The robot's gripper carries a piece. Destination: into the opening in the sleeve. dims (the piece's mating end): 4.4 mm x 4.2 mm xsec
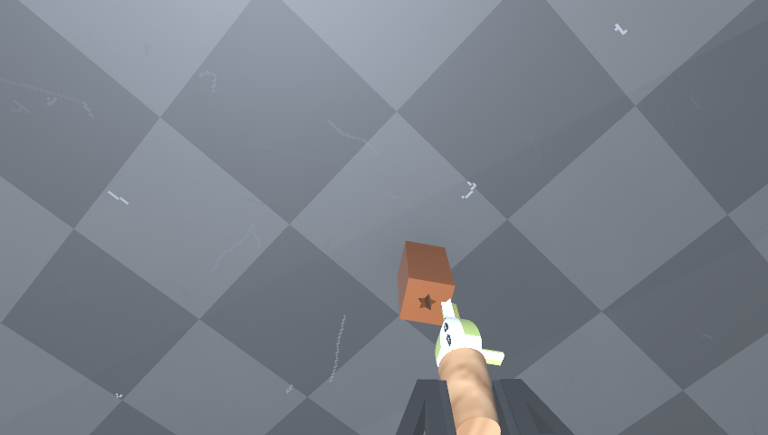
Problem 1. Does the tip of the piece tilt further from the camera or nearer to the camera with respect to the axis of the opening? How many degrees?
4.8° nearer

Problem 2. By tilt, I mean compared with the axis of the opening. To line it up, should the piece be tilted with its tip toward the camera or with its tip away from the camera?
Tilt it 4.8° with its tip away from the camera.

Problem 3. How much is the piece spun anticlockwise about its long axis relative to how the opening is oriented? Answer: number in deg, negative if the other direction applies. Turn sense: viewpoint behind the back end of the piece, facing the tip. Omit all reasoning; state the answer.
-1.7

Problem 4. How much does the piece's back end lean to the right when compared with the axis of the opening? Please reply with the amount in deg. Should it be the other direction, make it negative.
0.4

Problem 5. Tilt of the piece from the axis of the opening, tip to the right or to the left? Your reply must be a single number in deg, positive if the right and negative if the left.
-0.4
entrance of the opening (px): (426, 302)
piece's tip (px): (447, 304)
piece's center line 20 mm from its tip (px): (459, 355)
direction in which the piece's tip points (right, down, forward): [-0.02, -0.44, 0.90]
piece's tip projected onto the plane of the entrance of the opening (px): (446, 297)
